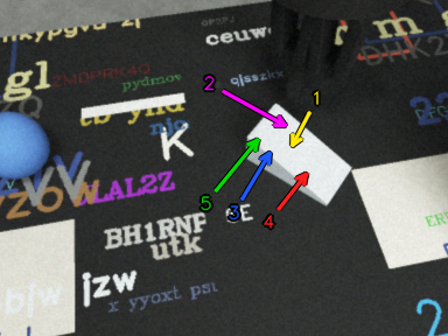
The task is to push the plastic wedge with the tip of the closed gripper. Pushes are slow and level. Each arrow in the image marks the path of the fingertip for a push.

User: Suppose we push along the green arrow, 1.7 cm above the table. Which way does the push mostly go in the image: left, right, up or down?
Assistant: up

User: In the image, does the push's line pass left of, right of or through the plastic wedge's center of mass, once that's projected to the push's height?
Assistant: Left of it

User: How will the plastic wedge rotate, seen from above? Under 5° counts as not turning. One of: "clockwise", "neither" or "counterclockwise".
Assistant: clockwise
